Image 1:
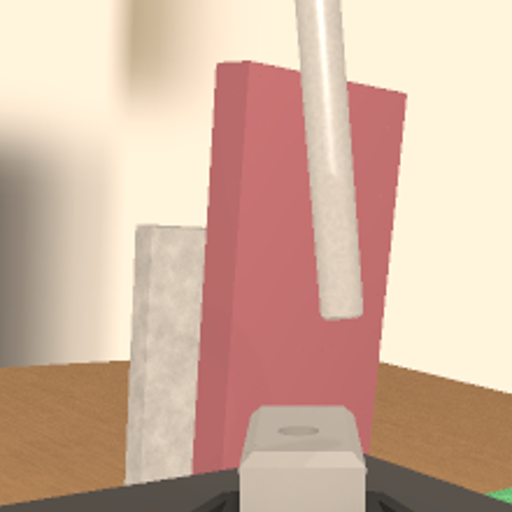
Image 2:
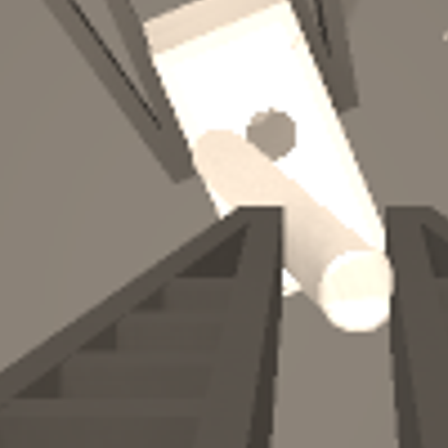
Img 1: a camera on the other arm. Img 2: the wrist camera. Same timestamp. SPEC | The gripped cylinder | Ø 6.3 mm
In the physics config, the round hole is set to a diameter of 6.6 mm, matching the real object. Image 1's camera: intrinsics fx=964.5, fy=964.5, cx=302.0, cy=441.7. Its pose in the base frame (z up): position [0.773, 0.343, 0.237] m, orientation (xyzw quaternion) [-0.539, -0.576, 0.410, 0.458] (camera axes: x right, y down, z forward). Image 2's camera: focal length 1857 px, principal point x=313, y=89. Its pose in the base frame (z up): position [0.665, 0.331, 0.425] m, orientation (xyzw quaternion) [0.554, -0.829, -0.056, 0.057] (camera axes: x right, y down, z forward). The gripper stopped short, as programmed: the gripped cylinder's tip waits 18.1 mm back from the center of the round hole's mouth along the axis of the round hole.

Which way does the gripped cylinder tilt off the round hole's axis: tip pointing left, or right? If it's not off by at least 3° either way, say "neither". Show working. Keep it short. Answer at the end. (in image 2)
Tip at x=219, y=153
50 mm back along its center line: x=308, y=240
If it were straight, that would be at x=254, y=243
The difference has a component of 54.1 px right
At about 11.6 px/mm, that's 54.1 / 11.6 = 4.7 mm
Its rear end leans asin(4.7 / 50) = 5° that way, so its tip points left
=> Left

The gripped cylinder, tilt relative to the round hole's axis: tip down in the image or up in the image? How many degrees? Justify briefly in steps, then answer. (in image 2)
Tip at x=219, y=153
50 mm back along its center line: x=308, y=240
If it were straight, that would be at x=254, y=243
The difference has a component of 1.3 px up in the image
At about 11.45 px/mm, that's 1.3 / 11.45 = 0.1 mm
Its rear end leans asin(0.1 / 50) = 0° that way
=> 0°

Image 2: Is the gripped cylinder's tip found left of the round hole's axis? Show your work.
Tip at x=219, y=153, round hole at x=271, y=134
Gap along the axis ≈ 18.1 mm
Pushed straight in, it lands at x=211, y=131
Its miss has a component of 60.2 px left
Scale that way ≈ 8.17 px/mm
Offset = 60.2 / 8.17 = 7.4 mm
=> Yes
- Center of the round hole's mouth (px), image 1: x=298, y=430
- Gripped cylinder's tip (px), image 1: x=342, y=317
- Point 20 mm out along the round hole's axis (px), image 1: x=298, y=302
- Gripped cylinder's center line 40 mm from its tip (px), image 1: x=320, y=29
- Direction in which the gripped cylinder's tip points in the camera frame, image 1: [0.09, 0.97, 0.22]
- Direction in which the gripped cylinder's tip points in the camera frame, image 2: [-0.20, -0.11, 0.97]
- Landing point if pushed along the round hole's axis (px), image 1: x=341, y=436

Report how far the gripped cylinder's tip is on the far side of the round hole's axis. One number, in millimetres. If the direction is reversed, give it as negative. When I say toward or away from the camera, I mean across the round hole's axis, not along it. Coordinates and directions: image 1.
-3.2

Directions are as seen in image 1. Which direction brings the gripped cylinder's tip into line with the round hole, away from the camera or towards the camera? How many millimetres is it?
Away, 3.2 mm
